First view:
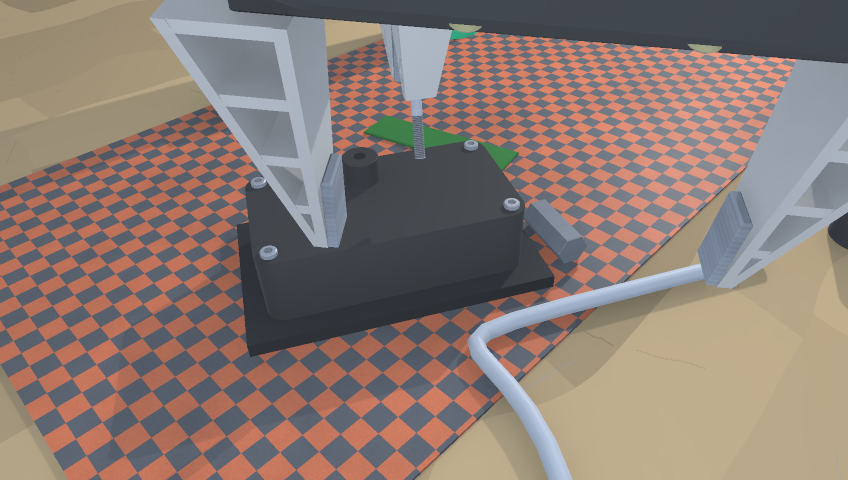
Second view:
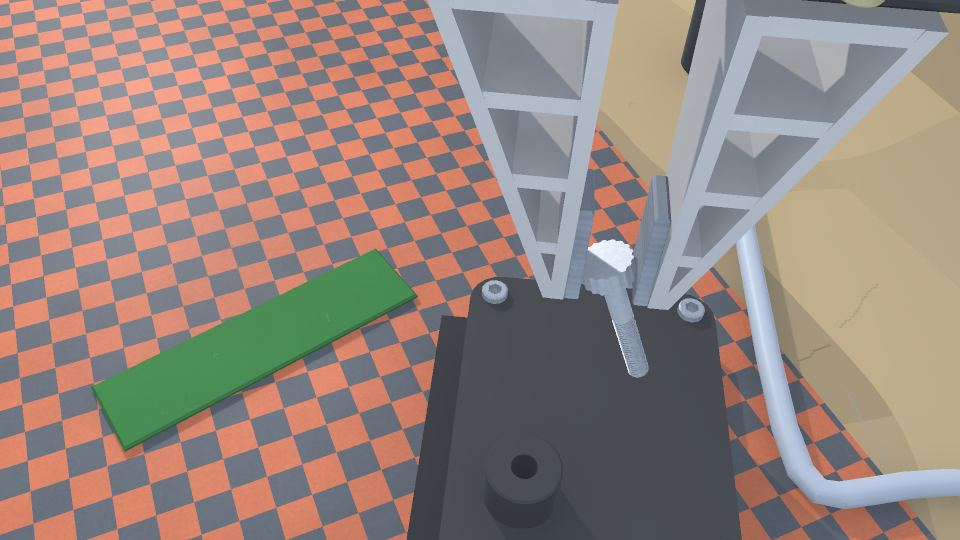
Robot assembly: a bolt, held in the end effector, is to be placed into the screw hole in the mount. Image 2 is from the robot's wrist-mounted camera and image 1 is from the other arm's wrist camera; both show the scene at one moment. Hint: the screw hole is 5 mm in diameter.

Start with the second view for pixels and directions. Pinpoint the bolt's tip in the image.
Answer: (638, 369)

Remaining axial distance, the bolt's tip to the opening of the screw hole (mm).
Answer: 7 mm

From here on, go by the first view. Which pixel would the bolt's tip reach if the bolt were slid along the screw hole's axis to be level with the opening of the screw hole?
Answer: (420, 174)

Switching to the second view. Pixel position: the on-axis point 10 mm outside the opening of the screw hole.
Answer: (528, 438)

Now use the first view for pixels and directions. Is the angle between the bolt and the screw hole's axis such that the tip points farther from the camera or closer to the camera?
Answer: Closer

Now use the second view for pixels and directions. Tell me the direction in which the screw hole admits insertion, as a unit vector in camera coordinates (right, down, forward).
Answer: [-0.04, 0.67, 0.74]

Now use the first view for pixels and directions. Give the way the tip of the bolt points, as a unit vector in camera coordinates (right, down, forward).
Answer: [0.06, 0.94, 0.32]

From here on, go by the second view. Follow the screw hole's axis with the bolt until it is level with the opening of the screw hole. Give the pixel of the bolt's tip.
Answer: (632, 390)

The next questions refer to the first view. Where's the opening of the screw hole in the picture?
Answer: (359, 156)

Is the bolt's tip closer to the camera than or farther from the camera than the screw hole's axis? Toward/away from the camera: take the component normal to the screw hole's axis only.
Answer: Closer

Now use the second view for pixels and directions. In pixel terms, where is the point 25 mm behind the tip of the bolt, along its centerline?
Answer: (610, 278)

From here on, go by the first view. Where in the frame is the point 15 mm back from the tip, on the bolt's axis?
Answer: (417, 115)

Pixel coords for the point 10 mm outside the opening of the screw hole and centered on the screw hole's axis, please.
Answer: (357, 133)

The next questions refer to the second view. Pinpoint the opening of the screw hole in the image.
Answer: (524, 466)

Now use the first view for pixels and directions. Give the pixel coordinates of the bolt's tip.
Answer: (420, 157)

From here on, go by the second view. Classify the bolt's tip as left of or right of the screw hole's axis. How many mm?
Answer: Right, 16 mm

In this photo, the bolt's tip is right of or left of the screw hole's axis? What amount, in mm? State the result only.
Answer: Right, 16 mm
